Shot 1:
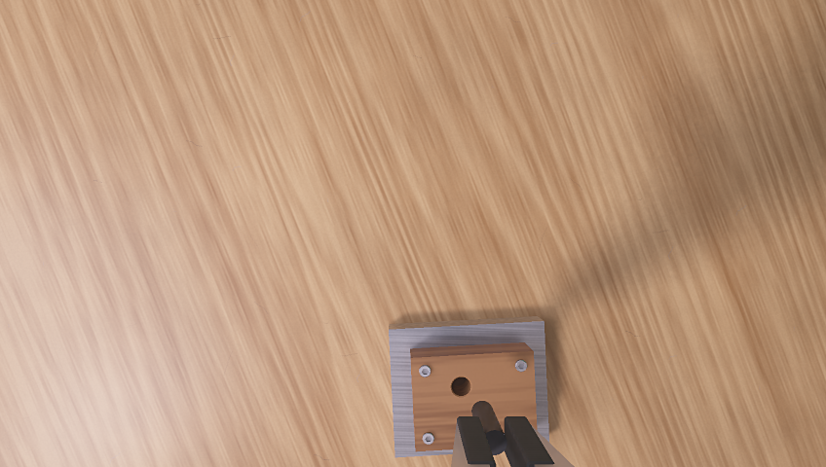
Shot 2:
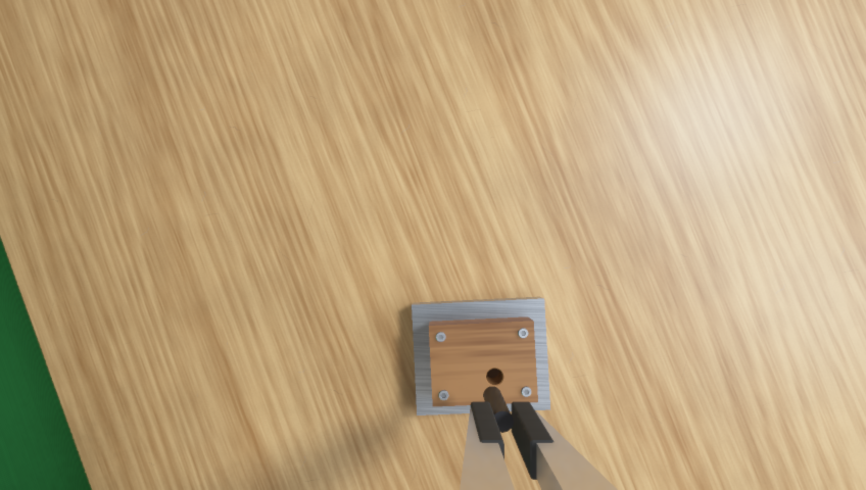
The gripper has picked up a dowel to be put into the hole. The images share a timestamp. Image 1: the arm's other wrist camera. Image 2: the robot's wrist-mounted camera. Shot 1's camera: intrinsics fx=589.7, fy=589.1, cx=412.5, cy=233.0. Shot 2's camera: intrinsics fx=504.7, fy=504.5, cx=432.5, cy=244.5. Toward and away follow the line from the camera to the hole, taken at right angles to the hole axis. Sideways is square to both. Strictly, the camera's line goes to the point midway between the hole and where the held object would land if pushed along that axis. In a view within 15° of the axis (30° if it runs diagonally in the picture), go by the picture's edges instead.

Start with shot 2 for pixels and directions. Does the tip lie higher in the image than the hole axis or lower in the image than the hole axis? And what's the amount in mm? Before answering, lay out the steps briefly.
Tip at (492, 395), hole at (494, 376)
Gap along the axis ≈ 31.4 mm
Pushed straight in, it lands at (486, 377)
Its miss has a component of 0.7 px down in the image
Scale that way ≈ 2.12 px/mm
Offset = 0.7 / 2.12 = 0.3 mm
Final answer: 0.3 mm lower
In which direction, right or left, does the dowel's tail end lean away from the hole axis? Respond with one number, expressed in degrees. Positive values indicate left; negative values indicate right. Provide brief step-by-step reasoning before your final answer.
Tip at (492, 395)
30 mm back along its center line: (502, 420)
If it were straight, that would be at (500, 418)
The difference has a component of 2.0 px right
At about 2.84 px/mm, that's 2.0 / 2.84 = 0.7 mm
Its tail end leans asin(0.7 / 30) = 1° that way, so its tip points left
Final answer: -1
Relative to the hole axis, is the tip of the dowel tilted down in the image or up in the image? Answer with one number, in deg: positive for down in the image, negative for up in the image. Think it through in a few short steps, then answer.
Tip at (492, 395)
30 mm back along its center line: (502, 420)
If it were straight, that would be at (500, 418)
The difference has a component of 2.4 px down in the image
At about 2.85 px/mm, that's 2.4 / 2.85 = 0.8 mm
Its tail end leans asin(0.8 / 30) = 2° that way, so its tip points up in the image
Final answer: -2
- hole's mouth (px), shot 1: (461, 386)
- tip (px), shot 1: (482, 411)
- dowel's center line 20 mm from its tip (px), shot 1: (489, 430)
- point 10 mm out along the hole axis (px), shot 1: (464, 394)
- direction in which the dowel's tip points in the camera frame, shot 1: [0.00, 0.00, 1.00]
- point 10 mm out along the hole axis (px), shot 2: (496, 381)
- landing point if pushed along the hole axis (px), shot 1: (471, 385)
